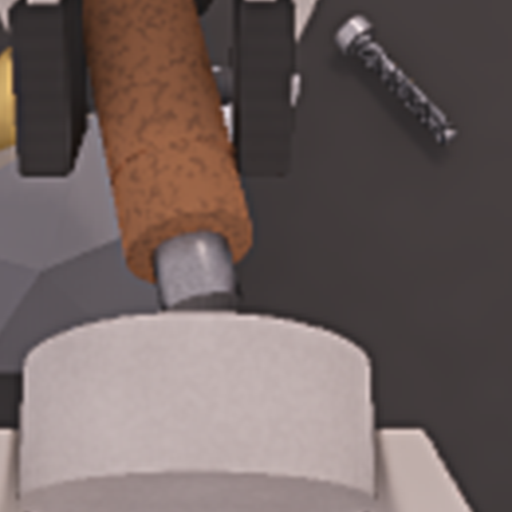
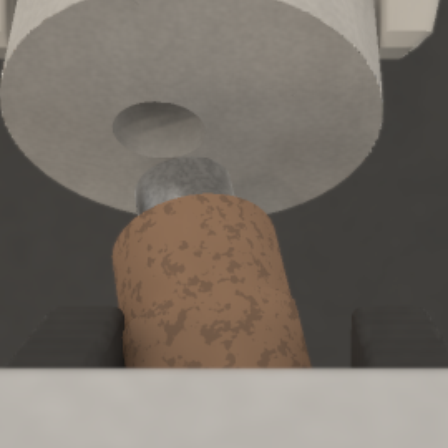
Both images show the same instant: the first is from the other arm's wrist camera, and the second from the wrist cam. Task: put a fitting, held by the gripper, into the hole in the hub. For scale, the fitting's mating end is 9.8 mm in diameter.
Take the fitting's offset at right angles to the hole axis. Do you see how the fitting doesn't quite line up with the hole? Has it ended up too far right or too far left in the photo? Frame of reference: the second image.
It's ended up too far right.

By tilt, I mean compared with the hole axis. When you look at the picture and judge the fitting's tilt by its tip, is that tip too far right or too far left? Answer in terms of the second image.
The tip is too far left.

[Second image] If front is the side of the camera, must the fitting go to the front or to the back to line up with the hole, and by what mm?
To the back, 2.2 mm.

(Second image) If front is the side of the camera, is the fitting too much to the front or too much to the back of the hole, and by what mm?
Too much to the front, 2.2 mm.

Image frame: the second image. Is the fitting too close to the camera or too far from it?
Too close
